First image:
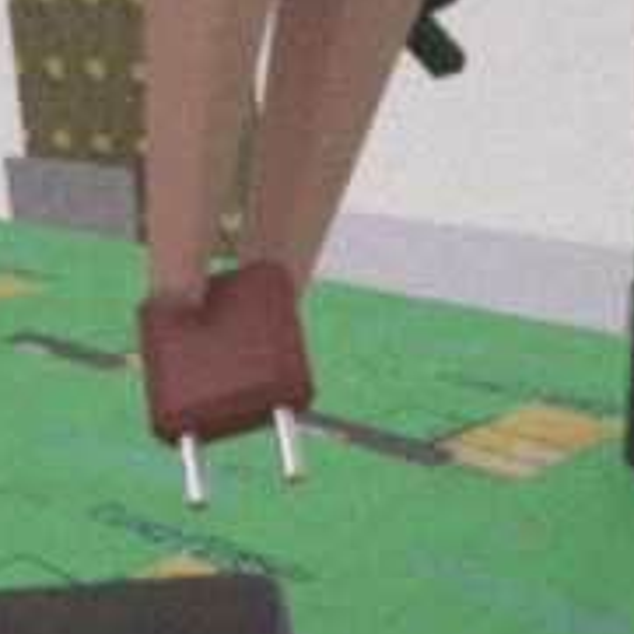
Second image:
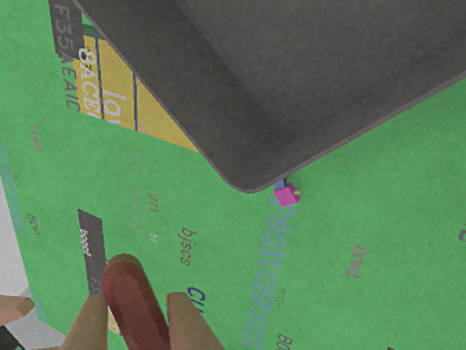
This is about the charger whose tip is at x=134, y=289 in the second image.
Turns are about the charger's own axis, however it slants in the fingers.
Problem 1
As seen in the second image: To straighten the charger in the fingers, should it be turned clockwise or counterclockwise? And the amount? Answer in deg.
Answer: 22 deg clockwise
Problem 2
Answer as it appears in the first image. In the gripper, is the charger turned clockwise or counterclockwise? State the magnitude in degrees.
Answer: 22 deg clockwise
